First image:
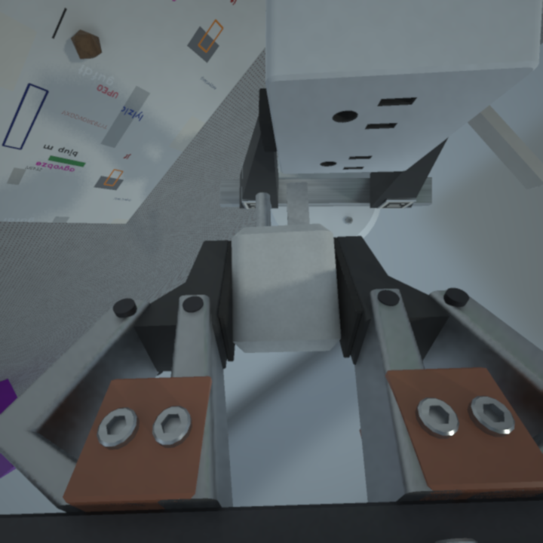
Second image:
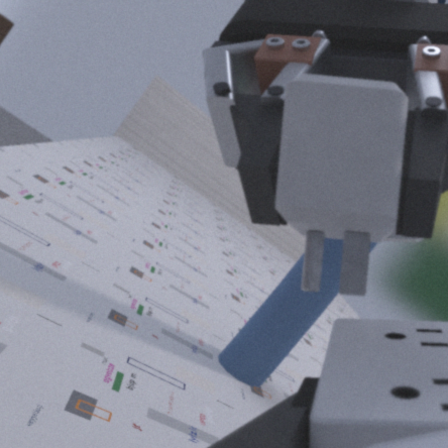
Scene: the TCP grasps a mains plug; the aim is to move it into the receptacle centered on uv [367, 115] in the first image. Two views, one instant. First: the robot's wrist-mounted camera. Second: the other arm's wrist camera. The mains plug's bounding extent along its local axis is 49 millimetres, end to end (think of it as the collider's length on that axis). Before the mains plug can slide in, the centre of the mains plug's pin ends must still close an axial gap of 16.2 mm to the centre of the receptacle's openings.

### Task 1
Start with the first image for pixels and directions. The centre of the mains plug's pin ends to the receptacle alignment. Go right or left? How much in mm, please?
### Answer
Right, 24.8 mm
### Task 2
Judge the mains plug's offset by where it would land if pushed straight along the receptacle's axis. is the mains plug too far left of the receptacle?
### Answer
yes
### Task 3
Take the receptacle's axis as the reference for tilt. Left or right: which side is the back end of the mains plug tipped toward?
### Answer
Right
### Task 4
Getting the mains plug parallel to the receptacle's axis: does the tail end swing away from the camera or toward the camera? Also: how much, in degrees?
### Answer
Away, 13°
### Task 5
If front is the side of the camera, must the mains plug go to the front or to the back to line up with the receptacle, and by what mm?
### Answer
To the front, 14.1 mm.
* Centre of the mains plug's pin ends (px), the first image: [280, 193]
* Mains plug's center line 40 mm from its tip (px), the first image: [285, 316]
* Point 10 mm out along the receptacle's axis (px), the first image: [366, 154]
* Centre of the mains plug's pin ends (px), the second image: [333, 293]
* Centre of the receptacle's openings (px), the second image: [414, 336]
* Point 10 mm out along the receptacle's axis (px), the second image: [416, 304]
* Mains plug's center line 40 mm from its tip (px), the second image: [347, 137]
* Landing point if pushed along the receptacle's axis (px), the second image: [331, 353]
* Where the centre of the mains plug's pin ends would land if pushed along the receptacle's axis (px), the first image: [280, 142]
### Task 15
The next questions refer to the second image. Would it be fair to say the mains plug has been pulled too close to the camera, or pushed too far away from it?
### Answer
pulled
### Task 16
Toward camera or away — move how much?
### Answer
16.6 mm away from the camera.
